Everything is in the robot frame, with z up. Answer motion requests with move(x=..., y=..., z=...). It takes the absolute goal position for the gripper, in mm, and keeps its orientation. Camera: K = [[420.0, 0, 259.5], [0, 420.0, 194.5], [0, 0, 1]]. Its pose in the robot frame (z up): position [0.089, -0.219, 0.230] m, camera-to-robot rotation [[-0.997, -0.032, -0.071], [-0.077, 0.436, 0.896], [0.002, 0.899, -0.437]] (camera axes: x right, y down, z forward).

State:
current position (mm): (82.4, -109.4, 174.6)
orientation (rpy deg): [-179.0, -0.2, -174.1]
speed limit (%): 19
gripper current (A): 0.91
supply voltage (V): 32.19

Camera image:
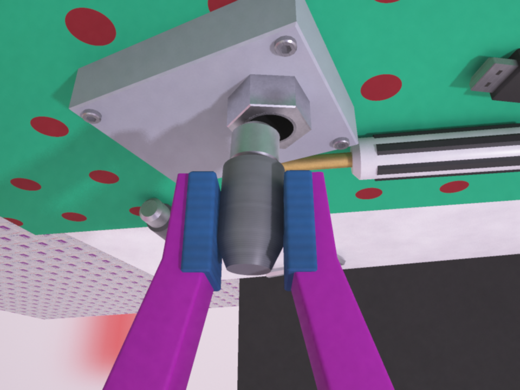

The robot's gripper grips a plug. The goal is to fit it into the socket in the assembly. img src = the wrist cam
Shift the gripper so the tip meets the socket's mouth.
move(x=77.9, y=-107.4, z=172.4)
